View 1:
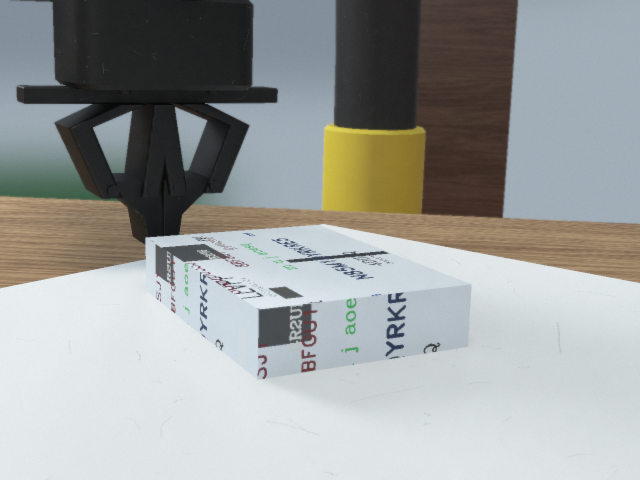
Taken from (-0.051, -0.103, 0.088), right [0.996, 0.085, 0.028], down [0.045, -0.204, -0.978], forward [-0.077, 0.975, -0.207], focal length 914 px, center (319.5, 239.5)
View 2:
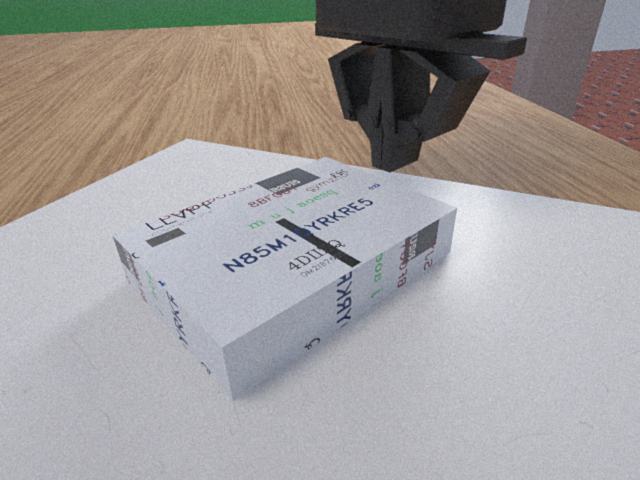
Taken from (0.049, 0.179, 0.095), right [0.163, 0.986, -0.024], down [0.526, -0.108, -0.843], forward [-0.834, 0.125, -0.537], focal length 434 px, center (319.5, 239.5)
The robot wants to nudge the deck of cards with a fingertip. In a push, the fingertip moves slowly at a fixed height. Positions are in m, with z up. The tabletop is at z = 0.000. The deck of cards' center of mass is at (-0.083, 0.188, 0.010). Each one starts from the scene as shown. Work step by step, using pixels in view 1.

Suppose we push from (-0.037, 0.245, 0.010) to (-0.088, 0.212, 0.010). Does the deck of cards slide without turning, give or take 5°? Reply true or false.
Center of mass: (293, 287)
Path: (427, 256) to (286, 269)
Looking along the push, its line passes 0.023 m right of the center of mass.
Pushing on the right turns it counterclockwise.
Answer: false

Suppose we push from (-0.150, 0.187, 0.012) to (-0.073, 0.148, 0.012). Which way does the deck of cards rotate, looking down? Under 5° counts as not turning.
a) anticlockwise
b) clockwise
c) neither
Center of mass: (293, 287)
Path: (93, 271) to (312, 317)
Looking along the push, its line passes 0.031 m right of the center of mass.
Pushing on the right turns it counterclockwise.
Answer: a

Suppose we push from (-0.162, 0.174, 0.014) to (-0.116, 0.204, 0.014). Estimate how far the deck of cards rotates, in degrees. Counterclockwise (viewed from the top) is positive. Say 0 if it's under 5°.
Center of mass: (293, 287)
Path: (42, 274) to (205, 259)
Looking along the push, its line passes 0.031 m left of the center of mass.
Pushing on the left turns it clockwise.
Answer: -17

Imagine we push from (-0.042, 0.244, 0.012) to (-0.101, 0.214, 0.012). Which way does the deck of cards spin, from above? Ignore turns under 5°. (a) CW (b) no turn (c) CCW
Center of mass: (293, 287)
Path: (414, 250) to (252, 261)
Looking along the push, its line passes 0.031 m right of the center of mass.
Pushing on the right turns it counterclockwise.
Answer: c

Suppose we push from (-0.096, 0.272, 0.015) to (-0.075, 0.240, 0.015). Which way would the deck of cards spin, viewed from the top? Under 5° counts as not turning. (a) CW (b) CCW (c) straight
Center of mass: (293, 287)
Path: (285, 223) to (328, 241)
Looking along the push, its line passes 0.034 m left of the center of mass.
Pushing on the left turns it clockwise.
Answer: a
